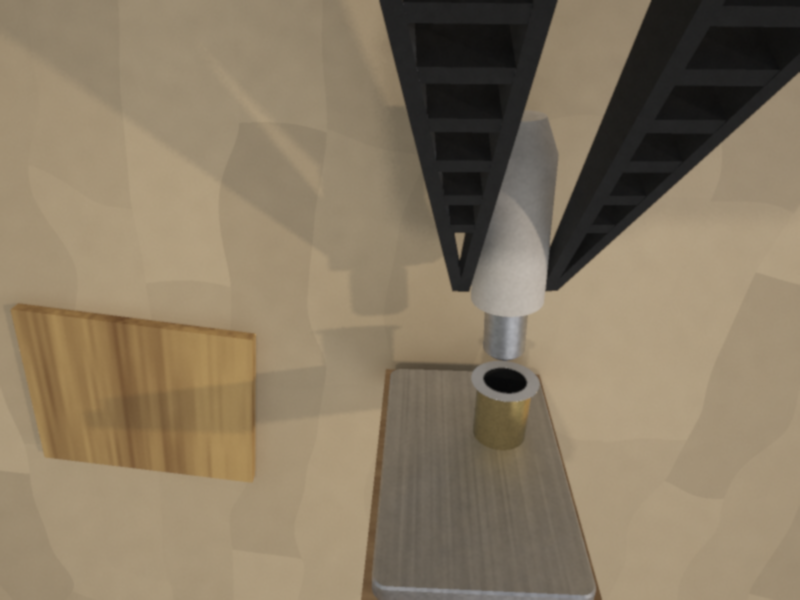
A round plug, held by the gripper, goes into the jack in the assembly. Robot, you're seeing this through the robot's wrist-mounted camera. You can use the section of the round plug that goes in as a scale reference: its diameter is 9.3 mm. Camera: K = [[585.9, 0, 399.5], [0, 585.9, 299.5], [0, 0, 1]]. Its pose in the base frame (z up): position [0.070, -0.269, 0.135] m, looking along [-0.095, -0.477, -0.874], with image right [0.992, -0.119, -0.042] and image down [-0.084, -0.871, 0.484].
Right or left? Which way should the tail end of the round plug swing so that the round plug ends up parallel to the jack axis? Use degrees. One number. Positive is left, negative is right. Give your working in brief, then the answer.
Tip at (503, 352)
30 mm back along its center line: (511, 229)
If it were straight, that would be at (518, 228)
The difference has a component of 6.2 px left
At about 5.04 px/mm, that's 6.2 / 5.04 = 1.2 mm
Its tail end leans asin(1.2 / 30) = 2° that way, so its tip points right
=> -2
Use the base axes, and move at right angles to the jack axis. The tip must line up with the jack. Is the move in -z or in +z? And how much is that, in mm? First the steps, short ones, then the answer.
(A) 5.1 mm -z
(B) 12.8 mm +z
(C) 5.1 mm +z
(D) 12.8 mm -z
Move right ≈ 1.1 mm, along [0.98, -0.13, 0.18]
Move away from the camera ≈ -5.0 mm, along [0.18, -0.02, -0.98]
z: 1.1 × 0.18 + -5.0 × -0.98 = 5.1 mm
=> C
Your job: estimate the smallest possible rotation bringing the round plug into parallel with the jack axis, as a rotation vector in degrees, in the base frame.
[0, 0, -2]
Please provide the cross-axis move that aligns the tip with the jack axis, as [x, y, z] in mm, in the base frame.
[0.1, 0.0, 5.1]
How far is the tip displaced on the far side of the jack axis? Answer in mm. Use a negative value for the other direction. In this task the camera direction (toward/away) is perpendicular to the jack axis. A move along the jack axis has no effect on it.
5.0
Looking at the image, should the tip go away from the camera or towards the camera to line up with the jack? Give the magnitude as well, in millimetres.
5.0 mm towards
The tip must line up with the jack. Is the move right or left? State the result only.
Right
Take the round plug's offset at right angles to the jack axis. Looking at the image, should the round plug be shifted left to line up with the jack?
No
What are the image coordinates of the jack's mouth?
(505, 380)
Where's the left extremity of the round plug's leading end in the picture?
(489, 351)
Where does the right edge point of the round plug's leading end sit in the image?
(518, 354)
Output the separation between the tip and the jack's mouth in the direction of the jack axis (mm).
4.0
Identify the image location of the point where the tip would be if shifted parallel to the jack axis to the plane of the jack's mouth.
(501, 366)
